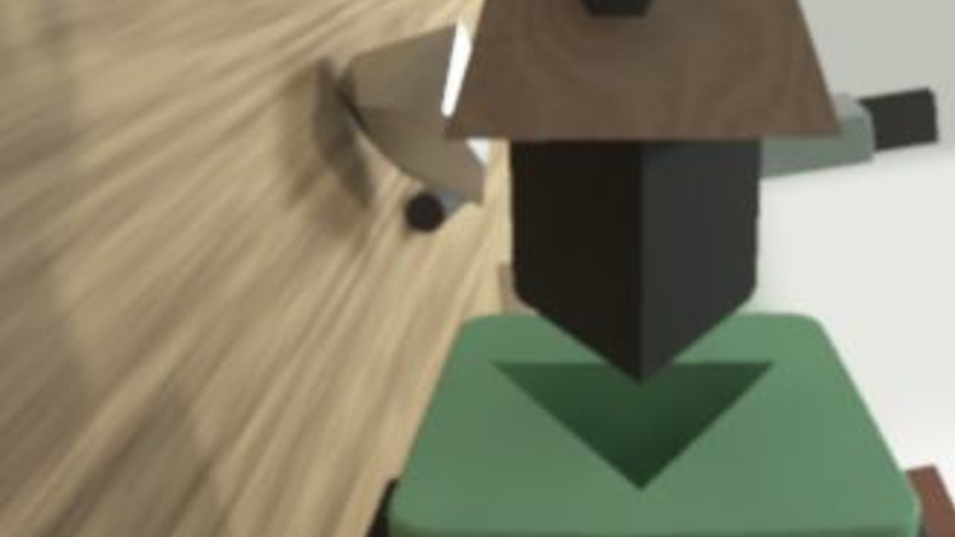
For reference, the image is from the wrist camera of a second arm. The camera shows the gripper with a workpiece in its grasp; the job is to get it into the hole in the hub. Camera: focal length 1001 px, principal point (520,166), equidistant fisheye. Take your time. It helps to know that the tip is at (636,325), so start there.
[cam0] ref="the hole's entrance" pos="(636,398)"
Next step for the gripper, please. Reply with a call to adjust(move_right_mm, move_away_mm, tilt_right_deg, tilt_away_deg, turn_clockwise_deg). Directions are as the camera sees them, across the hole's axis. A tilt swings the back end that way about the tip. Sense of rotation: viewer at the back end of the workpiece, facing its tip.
adjust(0.1, 0.0, 0, 0, 0)
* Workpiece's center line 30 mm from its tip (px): (637,81)
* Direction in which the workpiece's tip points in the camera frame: [0.03, 0.98, 0.21]
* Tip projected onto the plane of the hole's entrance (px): (635,398)
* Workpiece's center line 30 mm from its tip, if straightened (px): (637,81)
